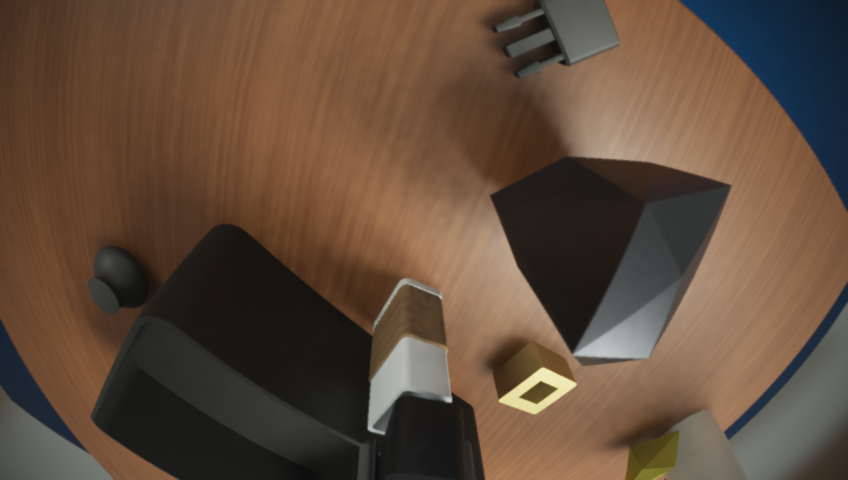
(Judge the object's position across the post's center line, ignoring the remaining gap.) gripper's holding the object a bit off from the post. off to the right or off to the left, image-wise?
to the right

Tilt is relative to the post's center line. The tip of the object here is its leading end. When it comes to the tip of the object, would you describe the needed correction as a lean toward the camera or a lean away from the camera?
Toward

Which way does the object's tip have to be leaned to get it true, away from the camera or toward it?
Toward

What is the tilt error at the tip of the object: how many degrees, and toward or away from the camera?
4° away from the camera

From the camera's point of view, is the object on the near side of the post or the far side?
The far side.

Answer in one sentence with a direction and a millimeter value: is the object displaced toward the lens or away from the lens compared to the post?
It is displaced 1.0 mm away from the lens.

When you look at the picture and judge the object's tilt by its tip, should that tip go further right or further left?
The tip should go further left.

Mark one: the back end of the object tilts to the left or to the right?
left

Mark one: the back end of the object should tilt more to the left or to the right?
right

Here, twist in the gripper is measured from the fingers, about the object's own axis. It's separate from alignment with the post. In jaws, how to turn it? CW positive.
-13°

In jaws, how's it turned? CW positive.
+13°

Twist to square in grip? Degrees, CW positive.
-13°

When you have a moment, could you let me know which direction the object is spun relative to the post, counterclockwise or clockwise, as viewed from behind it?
Counterclockwise

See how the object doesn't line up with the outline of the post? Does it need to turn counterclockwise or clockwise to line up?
clockwise

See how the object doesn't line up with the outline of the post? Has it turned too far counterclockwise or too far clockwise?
counterclockwise
